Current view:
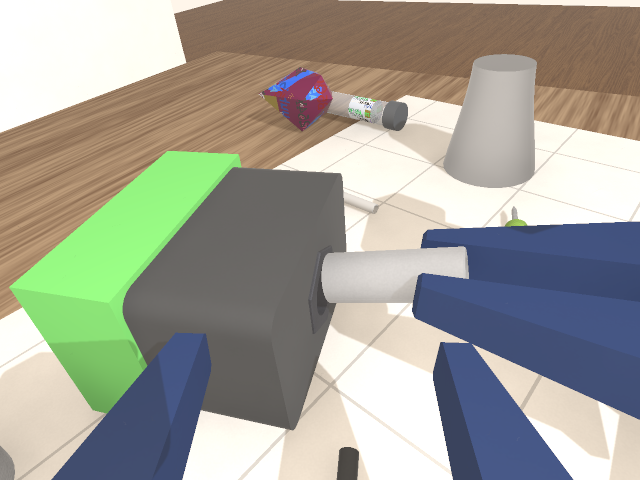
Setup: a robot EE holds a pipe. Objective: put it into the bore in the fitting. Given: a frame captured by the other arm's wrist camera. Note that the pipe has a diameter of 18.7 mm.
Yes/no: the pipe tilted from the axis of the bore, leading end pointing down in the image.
Yes

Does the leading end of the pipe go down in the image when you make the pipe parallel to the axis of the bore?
No

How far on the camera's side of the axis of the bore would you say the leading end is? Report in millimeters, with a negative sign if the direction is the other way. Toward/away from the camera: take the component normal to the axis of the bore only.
-0.1

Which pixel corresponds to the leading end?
[330, 277]

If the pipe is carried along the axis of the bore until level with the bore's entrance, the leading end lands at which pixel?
[325, 277]

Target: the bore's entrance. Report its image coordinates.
[324, 288]

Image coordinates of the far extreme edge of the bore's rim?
[330, 288]

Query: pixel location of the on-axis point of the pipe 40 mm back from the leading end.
[441, 275]

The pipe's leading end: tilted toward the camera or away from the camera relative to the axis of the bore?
Away

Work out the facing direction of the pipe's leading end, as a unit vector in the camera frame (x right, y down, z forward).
[-0.93, 0.06, 0.37]
